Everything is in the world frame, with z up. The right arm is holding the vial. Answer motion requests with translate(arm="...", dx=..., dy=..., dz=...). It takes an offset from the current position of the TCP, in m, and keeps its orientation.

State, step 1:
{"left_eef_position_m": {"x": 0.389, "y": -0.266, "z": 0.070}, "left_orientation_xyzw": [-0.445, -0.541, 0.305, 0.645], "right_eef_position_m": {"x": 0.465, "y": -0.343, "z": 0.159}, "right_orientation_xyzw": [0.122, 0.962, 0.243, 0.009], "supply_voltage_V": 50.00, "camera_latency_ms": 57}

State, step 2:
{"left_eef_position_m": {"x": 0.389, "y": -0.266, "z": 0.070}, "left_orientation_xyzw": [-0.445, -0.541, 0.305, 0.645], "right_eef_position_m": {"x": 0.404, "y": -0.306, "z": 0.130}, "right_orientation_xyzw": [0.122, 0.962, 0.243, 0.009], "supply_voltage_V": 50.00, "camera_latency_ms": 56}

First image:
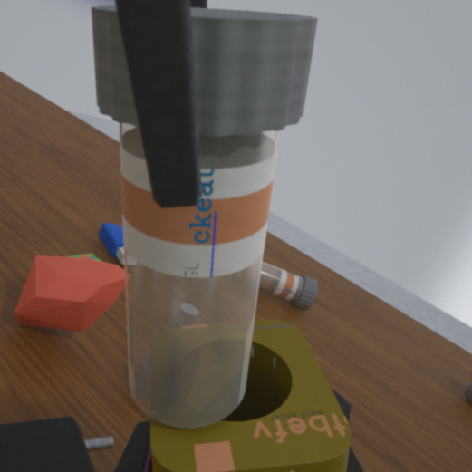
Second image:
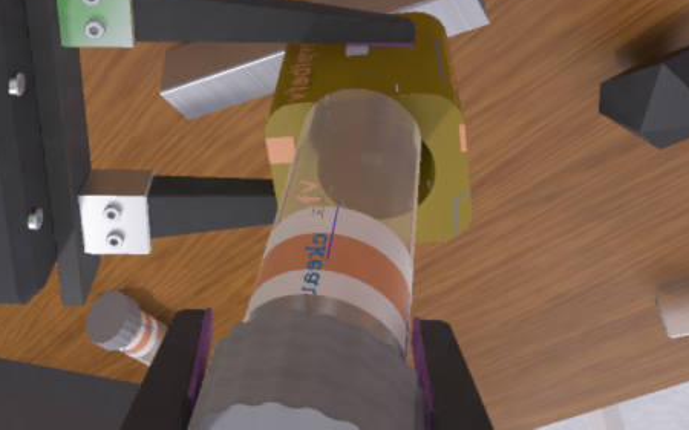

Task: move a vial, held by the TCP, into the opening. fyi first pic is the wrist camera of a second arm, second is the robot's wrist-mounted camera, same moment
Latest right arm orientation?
[0.122, 0.962, 0.243, 0.009]
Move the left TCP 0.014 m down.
translate(arm="left", dx=0.000, dy=0.000, dz=-0.014)
